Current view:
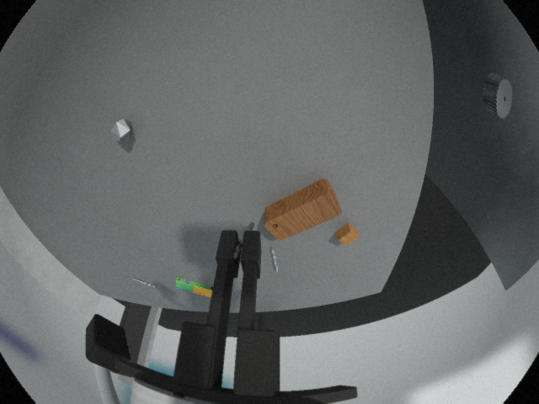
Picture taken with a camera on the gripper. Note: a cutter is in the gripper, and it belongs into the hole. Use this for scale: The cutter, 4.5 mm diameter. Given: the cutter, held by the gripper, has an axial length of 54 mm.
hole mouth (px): (275, 226)
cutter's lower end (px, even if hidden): (252, 224)
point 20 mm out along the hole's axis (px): (275, 244)
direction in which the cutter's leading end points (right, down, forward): [0.10, -0.24, 0.97]
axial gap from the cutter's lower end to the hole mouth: 1.0 mm
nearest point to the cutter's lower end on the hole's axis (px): (275, 227)
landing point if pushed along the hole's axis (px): (252, 223)
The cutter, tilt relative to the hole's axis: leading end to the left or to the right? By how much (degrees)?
right, 6 degrees
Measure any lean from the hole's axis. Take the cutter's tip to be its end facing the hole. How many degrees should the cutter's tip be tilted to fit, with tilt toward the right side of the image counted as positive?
-6°
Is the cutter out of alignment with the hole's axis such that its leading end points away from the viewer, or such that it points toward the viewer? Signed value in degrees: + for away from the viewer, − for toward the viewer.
26
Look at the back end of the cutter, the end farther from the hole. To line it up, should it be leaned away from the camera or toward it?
Away
